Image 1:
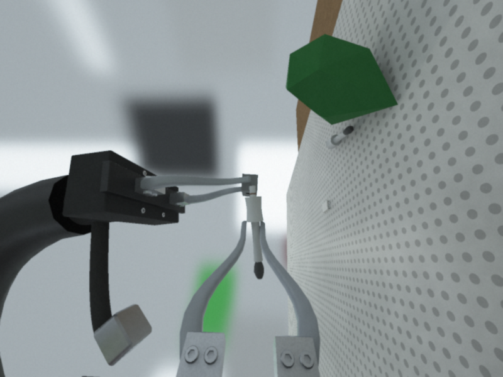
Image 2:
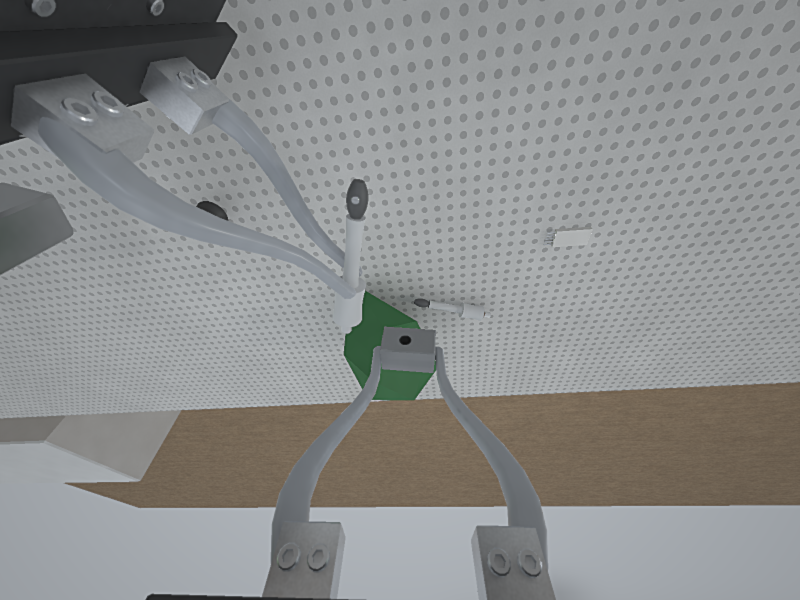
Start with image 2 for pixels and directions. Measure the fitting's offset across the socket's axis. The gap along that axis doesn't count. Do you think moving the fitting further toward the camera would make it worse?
No

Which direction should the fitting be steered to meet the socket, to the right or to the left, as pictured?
It should be steered to the right.

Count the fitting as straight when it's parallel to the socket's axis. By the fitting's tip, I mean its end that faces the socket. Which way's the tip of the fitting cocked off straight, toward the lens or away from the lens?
Toward

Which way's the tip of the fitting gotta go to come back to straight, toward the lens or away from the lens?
Away

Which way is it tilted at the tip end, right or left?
left

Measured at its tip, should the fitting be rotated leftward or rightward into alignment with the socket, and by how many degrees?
Rightward, 12°
